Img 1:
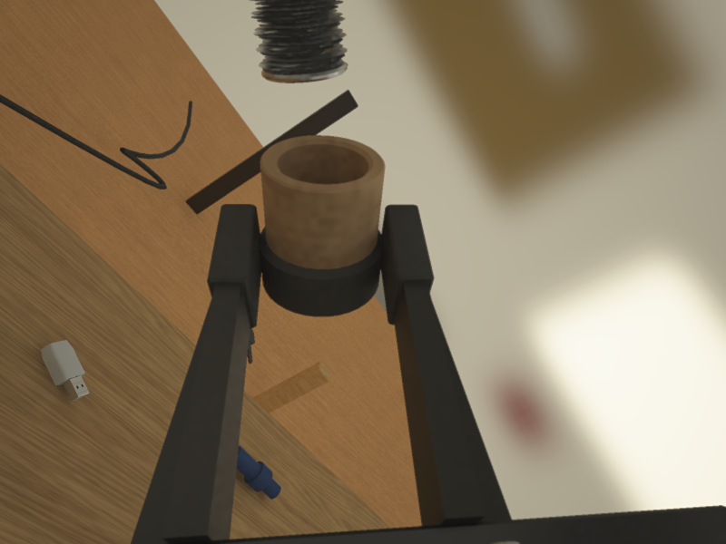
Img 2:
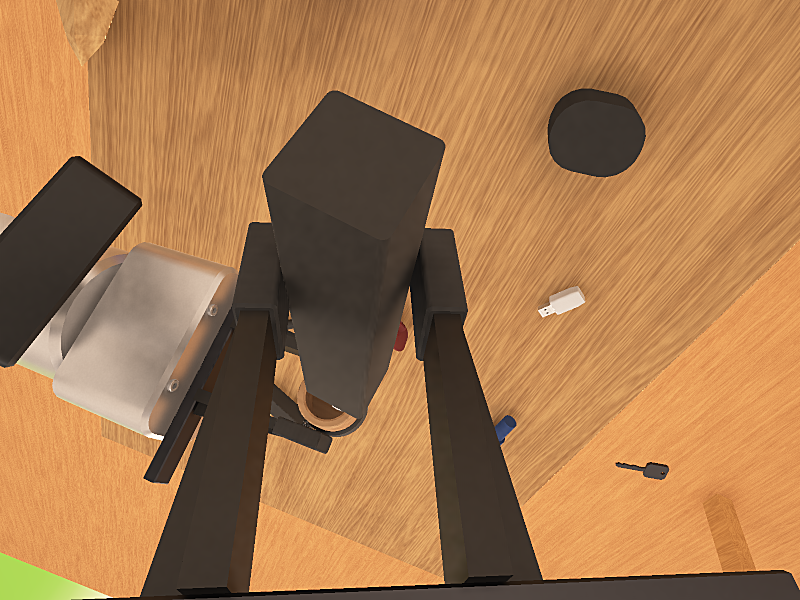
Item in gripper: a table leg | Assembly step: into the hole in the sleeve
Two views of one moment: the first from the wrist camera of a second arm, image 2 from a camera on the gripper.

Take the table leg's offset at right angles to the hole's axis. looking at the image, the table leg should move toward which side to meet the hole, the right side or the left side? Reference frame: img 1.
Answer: the right side
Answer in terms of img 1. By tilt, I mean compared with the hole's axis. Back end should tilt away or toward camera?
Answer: toward
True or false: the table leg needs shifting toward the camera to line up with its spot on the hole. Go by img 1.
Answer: True
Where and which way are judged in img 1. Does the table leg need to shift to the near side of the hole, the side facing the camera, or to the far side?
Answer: near
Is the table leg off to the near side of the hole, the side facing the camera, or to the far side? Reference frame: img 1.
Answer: far
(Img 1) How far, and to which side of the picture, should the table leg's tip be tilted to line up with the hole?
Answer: 7° to the left
